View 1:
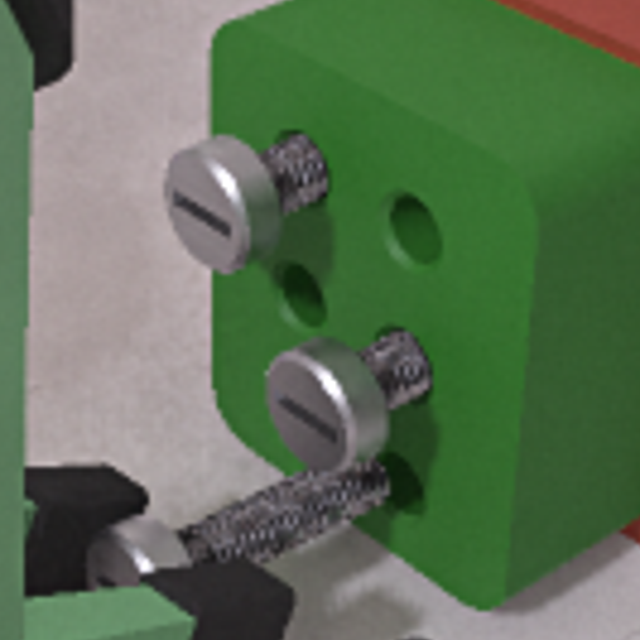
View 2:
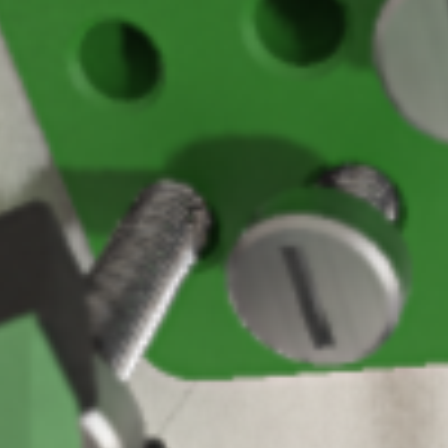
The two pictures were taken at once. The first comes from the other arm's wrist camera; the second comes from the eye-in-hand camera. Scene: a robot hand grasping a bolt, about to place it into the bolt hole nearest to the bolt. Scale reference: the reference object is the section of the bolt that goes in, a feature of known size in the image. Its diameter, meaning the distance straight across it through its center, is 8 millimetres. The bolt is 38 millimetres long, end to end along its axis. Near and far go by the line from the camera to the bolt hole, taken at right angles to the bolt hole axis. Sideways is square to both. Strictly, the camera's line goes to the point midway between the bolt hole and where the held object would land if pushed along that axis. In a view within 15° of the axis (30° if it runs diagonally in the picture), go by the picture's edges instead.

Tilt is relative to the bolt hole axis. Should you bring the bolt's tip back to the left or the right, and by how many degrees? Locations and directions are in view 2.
The right, 2°
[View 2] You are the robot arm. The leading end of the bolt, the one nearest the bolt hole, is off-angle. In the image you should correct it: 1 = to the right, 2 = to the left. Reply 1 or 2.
1
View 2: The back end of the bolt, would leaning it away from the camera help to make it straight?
Yes
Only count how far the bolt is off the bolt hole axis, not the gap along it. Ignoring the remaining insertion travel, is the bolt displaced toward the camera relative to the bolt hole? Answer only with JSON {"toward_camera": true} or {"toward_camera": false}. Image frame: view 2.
{"toward_camera": true}
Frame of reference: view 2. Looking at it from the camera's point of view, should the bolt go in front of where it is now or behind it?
behind
